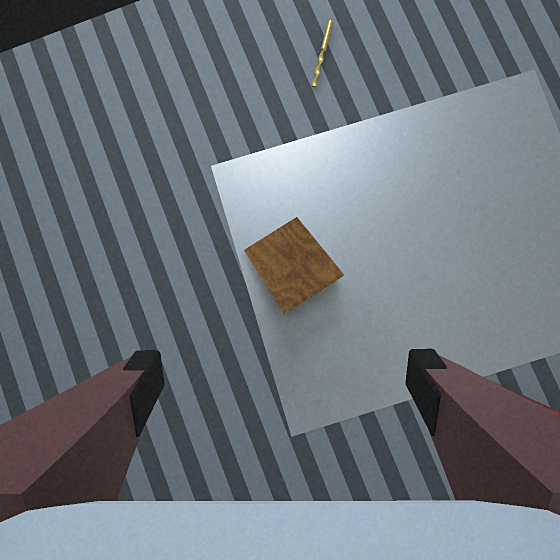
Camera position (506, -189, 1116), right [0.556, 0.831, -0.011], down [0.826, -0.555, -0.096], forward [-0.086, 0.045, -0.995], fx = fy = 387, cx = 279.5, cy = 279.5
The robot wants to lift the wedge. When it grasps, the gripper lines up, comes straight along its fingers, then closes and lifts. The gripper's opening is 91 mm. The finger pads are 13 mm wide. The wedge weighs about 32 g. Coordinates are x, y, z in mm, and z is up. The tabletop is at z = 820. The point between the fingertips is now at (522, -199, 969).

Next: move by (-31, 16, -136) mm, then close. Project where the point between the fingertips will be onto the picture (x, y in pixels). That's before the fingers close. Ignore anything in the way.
(279, 295)

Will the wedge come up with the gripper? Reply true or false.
false
